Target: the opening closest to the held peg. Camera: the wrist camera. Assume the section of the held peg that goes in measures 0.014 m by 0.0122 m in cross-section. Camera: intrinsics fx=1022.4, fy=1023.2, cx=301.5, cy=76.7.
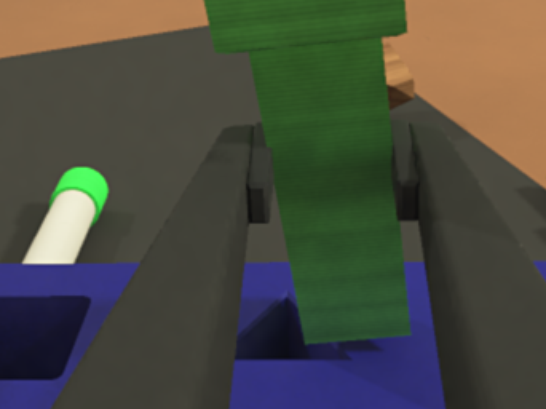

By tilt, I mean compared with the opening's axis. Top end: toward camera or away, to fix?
away

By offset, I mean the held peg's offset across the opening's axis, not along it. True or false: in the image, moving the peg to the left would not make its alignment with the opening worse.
True

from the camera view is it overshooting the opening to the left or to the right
to the right

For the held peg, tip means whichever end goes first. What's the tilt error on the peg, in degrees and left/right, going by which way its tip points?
5.7° right

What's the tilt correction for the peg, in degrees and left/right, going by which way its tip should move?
5.7° left

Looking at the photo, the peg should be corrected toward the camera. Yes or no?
No

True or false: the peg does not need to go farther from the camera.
False
